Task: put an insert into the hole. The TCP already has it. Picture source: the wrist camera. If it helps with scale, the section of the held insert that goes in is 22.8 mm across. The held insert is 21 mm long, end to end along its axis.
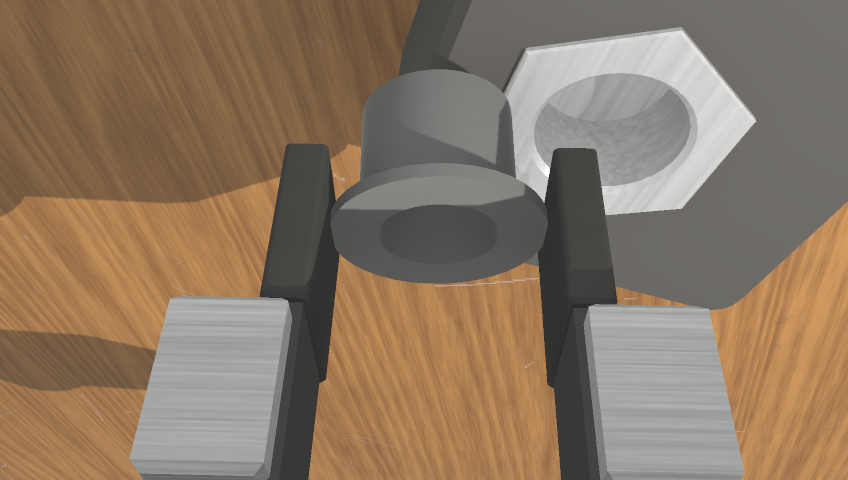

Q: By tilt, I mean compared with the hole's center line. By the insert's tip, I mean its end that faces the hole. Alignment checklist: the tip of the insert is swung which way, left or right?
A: left
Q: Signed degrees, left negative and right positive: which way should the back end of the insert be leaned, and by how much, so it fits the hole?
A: -4.3°
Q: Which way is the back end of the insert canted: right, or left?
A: It's canted right.
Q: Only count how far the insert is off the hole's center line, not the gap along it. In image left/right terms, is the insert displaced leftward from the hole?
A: Yes
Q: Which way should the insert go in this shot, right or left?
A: It should go right.
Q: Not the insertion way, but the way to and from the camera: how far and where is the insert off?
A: 7.8 mm too close to the camera
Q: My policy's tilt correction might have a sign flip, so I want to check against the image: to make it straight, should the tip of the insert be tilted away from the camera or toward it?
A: The tip should be tilted away from the camera.
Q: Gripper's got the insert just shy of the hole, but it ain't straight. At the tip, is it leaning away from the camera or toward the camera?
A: Toward
